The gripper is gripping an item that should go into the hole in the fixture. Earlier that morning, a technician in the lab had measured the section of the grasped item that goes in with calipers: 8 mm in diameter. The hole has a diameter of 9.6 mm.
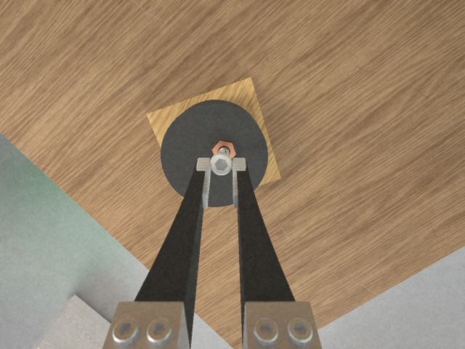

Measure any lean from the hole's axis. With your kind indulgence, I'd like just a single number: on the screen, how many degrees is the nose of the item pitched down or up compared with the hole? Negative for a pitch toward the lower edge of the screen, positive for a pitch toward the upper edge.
-7°
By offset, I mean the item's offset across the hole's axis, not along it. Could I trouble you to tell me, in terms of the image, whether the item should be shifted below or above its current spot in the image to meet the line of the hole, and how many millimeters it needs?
Below, 2.6 mm
